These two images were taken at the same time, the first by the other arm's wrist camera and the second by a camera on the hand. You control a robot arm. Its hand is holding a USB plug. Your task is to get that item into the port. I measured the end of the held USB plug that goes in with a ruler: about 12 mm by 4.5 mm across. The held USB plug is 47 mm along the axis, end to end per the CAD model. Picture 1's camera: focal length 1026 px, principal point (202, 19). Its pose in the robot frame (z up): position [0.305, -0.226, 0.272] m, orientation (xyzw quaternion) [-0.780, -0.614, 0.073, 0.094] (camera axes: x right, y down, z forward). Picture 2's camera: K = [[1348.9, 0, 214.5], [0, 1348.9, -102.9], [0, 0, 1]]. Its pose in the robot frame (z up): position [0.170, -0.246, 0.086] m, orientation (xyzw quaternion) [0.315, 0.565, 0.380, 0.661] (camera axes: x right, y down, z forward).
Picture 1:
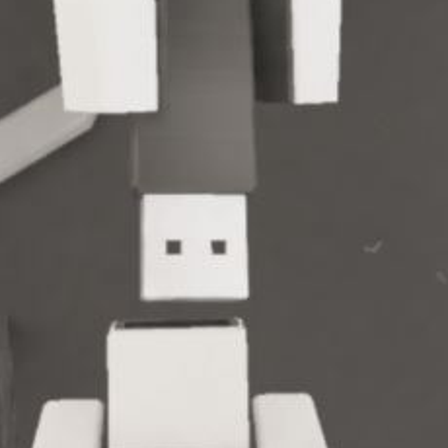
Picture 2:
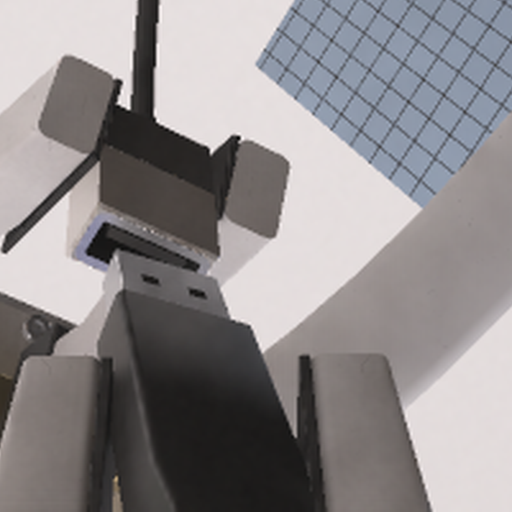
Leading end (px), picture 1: (194, 299)
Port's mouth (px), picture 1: (176, 324)
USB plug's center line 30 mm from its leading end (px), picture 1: (190, 52)
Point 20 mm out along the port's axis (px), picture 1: (173, 150)
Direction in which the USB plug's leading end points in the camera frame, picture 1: [0.02, 0.95, -0.33]
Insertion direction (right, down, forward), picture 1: [0.02, 0.99, -0.13]
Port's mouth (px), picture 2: (143, 258)
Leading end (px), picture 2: (159, 281)
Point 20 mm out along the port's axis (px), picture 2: (144, 382)
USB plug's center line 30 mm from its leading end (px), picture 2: (202, 436)
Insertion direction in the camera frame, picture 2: [-0.06, -0.35, 0.94]
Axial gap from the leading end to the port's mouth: 2.8 mm
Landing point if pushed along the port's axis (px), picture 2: (159, 266)
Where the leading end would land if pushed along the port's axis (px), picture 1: (194, 323)
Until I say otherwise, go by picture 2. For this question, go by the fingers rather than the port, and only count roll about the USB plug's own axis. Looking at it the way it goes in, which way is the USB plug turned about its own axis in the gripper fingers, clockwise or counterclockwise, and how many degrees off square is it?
21° clockwise
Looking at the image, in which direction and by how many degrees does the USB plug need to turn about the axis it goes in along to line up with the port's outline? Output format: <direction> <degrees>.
clockwise 8
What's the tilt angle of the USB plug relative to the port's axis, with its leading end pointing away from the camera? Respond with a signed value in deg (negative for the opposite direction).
10
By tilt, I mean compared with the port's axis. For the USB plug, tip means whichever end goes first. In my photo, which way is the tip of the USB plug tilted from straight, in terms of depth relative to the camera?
Away from the camera
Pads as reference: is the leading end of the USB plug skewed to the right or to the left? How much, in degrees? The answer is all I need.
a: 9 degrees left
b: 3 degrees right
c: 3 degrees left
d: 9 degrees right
a
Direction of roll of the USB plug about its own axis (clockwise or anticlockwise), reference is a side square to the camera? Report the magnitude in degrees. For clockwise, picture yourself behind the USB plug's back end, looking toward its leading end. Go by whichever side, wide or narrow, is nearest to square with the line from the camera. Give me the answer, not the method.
Clockwise, 35 degrees
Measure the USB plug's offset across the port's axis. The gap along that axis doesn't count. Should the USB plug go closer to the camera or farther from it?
Closer
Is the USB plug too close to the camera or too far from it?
Too far
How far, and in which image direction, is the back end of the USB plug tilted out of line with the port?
6° to the right
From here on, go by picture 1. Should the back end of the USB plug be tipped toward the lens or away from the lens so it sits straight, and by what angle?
Toward the lens, 12°
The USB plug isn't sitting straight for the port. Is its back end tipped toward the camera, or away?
Away
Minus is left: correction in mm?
-2.1 mm
